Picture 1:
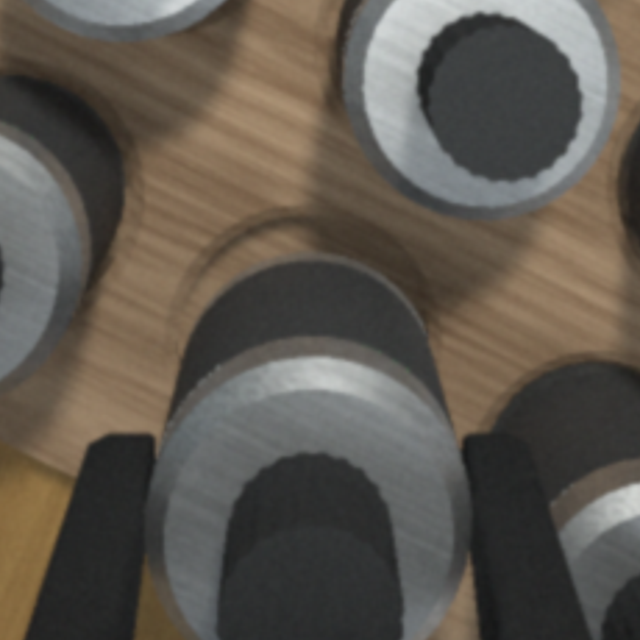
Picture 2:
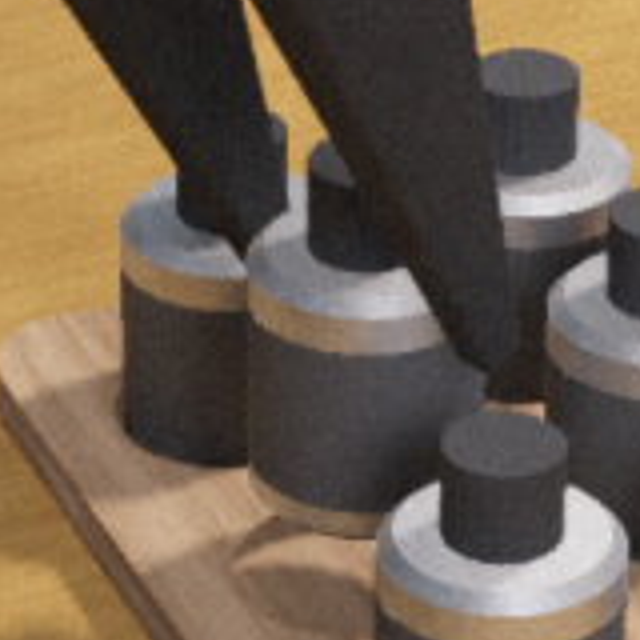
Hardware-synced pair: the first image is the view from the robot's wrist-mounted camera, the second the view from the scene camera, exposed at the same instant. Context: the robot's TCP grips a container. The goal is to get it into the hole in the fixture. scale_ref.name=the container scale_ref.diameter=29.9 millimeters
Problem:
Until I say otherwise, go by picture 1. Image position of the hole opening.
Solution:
(303, 345)

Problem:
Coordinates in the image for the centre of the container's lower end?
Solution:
(307, 373)

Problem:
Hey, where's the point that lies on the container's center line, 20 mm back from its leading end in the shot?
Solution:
(308, 455)

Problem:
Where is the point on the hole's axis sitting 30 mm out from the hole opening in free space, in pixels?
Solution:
(303, 460)

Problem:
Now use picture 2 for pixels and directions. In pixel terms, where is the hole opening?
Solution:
(357, 558)

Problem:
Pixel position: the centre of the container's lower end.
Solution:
(365, 484)

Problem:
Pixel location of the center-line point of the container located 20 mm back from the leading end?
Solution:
(366, 348)

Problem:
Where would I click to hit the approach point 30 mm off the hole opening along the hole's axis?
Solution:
(358, 355)

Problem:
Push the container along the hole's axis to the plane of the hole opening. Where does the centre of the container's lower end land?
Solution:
(364, 556)

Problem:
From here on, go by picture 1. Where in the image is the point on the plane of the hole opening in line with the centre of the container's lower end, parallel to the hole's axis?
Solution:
(307, 338)

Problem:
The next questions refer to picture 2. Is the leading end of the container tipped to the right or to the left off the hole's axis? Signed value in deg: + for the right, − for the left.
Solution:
0

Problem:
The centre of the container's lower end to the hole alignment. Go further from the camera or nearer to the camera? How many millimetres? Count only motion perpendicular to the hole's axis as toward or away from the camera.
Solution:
0.3 mm nearer

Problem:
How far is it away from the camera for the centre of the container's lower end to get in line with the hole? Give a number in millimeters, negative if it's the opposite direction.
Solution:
-0.3
